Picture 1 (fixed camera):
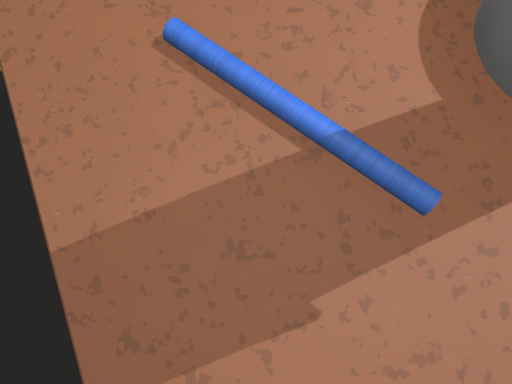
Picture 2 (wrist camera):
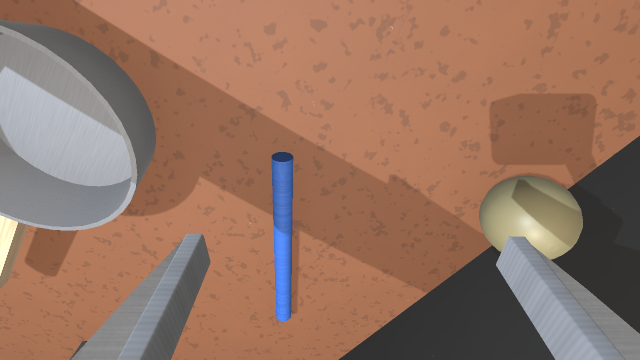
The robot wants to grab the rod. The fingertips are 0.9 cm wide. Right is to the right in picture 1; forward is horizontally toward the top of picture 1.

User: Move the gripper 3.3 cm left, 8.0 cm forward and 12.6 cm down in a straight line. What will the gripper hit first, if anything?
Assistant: Nothing
